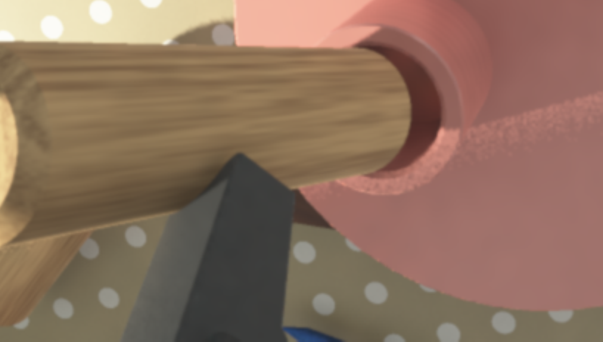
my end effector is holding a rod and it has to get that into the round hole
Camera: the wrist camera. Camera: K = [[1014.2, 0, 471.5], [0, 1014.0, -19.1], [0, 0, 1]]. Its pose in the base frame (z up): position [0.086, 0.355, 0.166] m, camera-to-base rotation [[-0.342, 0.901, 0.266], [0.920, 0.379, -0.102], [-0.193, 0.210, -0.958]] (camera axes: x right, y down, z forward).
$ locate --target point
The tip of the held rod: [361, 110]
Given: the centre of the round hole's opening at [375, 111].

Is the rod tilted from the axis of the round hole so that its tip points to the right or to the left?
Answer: right
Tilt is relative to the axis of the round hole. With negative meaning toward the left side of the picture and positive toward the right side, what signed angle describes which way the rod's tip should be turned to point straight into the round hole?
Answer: -13°
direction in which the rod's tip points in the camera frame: [0.41, 0.07, 0.91]
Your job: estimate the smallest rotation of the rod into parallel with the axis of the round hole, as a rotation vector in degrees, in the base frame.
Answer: [-18, 10, 0]
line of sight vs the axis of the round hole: 26 deg
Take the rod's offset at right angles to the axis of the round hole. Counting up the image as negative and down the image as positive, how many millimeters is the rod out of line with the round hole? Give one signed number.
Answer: -1 mm
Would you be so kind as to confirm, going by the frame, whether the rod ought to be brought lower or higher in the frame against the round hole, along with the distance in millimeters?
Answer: Lower, 1 mm
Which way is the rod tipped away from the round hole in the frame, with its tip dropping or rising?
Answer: dropping
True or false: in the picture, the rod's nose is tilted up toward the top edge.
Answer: False
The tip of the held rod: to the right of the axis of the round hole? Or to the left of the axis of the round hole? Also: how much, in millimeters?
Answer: left, 1 mm
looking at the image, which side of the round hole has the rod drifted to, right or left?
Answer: left
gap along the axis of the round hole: 3 mm
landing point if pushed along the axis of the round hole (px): [366, 104]
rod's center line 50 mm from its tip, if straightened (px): [222, 265]
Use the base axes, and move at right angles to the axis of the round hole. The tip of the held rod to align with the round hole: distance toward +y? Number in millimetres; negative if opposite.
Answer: 2
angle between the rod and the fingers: 38 deg
